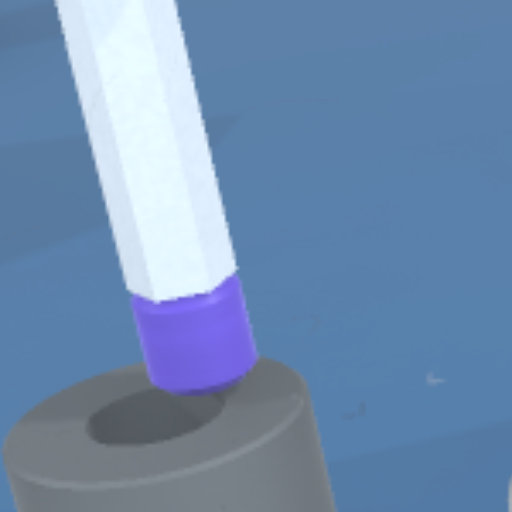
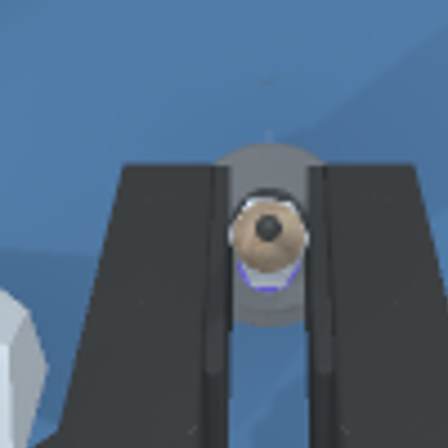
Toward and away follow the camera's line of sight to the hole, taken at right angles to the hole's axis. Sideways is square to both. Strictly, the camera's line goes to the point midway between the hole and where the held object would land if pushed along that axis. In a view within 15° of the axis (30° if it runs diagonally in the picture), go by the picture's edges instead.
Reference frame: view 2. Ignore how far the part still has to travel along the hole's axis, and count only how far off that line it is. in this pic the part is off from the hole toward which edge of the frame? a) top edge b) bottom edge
b
